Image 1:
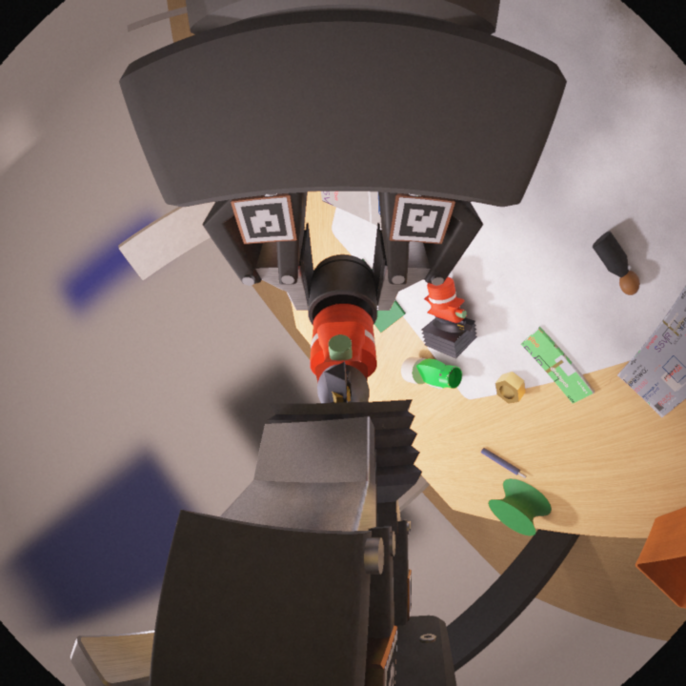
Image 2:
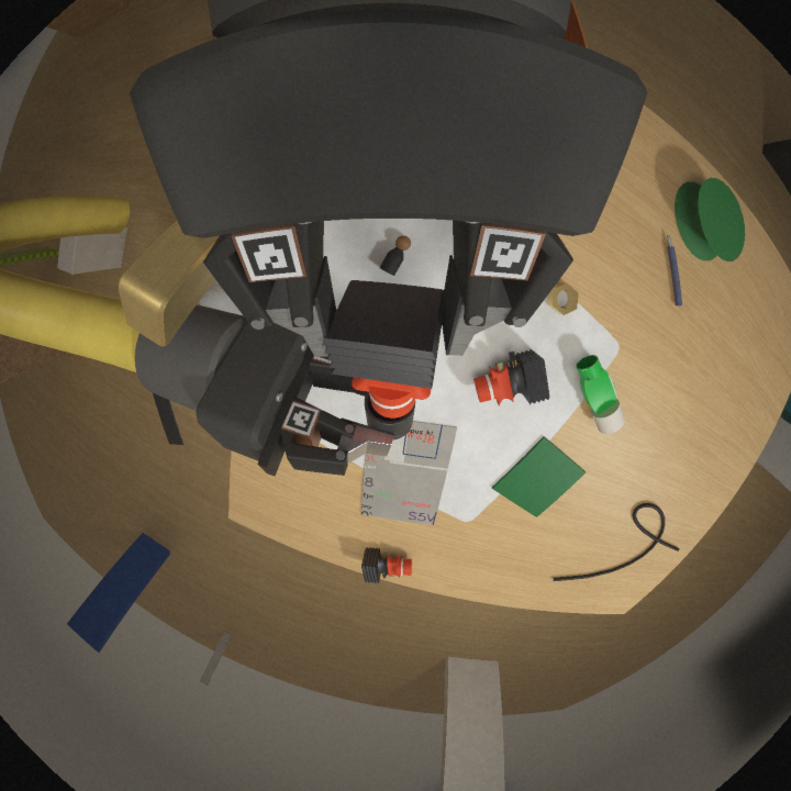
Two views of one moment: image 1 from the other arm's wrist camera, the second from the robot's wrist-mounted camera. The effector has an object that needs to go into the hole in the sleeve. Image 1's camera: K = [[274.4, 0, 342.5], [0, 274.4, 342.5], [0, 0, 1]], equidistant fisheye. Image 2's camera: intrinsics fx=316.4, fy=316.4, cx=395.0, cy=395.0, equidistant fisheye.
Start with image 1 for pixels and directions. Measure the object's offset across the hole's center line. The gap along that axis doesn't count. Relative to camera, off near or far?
Far
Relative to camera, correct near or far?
Near
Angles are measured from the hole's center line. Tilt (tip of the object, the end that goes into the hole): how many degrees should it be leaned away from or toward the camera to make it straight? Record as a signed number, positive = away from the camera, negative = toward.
-3°
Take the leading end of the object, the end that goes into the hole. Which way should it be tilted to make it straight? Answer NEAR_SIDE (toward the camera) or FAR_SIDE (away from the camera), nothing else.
NEAR_SIDE
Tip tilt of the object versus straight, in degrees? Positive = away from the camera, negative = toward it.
+3°
